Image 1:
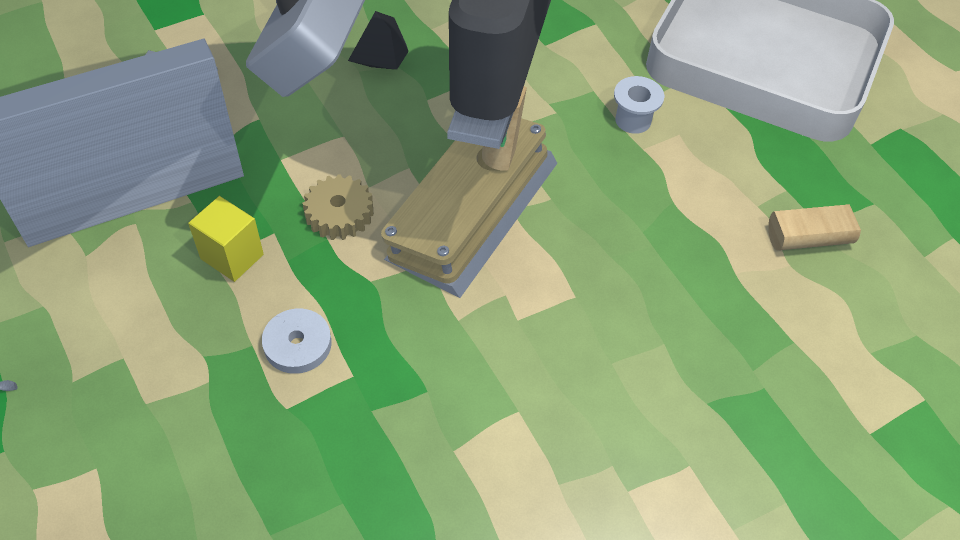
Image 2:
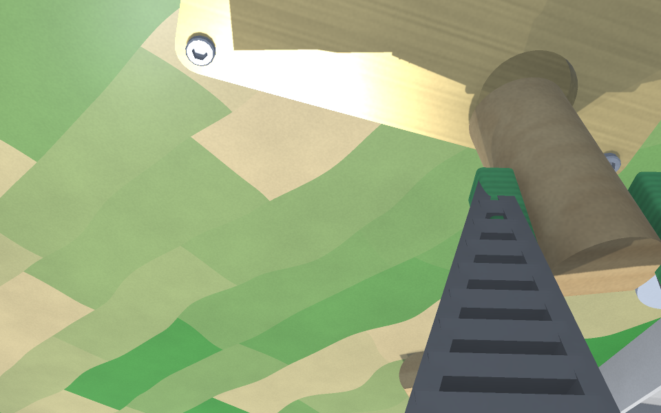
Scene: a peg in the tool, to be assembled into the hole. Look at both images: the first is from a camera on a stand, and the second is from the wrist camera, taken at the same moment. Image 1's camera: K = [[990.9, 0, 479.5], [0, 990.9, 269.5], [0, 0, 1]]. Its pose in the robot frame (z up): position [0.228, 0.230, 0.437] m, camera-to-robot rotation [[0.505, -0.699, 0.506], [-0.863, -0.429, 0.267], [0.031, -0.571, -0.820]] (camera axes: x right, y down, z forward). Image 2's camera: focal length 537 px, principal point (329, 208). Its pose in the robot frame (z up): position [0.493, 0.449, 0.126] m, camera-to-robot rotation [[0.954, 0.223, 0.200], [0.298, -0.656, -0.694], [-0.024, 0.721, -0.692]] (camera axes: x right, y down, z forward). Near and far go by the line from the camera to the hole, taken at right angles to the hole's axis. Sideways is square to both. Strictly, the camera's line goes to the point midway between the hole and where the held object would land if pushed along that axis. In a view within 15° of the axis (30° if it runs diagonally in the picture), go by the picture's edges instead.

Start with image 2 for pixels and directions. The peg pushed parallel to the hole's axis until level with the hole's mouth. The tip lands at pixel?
(513, 112)
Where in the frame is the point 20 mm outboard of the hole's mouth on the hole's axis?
(560, 142)
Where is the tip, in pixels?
(516, 117)
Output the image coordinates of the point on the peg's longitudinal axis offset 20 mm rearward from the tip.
(550, 180)
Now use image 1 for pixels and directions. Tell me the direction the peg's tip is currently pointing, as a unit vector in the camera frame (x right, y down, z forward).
[-0.11, 0.67, 0.74]
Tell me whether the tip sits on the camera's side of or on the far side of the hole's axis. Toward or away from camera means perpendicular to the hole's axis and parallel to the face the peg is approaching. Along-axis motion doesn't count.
camera's side
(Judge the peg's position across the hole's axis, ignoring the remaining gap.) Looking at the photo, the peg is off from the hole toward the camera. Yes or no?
Yes
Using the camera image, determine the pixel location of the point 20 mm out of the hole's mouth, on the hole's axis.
(492, 129)
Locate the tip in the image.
(501, 157)
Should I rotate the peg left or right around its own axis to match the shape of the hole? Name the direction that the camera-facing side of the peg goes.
left
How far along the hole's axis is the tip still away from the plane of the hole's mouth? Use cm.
0.23 cm
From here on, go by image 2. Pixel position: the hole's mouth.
(527, 98)
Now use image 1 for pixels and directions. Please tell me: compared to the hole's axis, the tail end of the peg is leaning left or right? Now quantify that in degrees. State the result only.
13.2° right
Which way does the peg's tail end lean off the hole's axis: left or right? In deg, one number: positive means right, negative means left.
+13.2
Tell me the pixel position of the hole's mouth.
(496, 156)
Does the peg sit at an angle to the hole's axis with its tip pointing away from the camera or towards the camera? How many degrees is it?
1.4° towards
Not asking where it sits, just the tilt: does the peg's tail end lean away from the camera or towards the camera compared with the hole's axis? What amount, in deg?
1.4° away
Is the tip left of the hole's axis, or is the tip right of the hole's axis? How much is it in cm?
0.26 cm right
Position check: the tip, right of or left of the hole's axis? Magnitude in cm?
0.26 cm right
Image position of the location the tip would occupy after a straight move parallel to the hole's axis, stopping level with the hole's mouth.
(501, 160)
